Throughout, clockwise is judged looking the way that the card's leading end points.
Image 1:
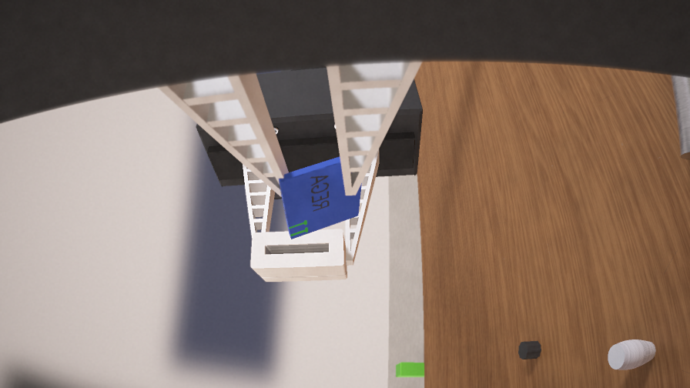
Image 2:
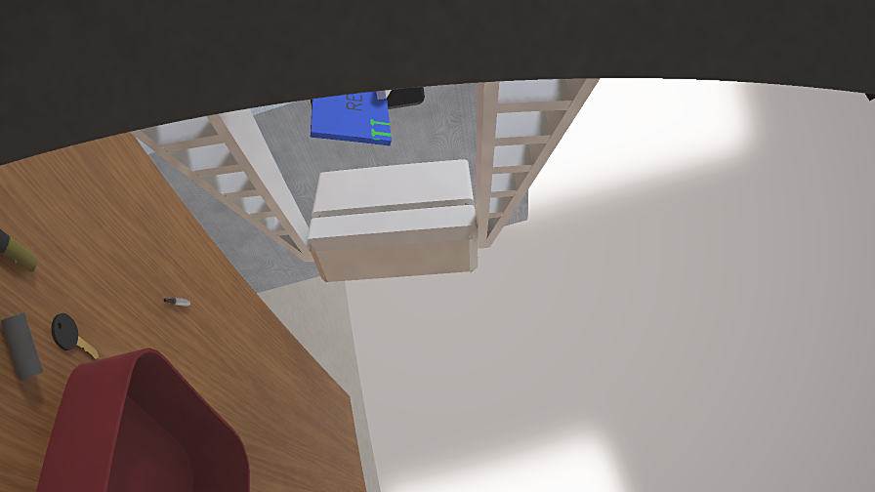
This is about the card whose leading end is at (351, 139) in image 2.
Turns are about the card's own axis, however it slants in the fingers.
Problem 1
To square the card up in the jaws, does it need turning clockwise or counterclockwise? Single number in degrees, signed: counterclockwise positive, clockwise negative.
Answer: -22
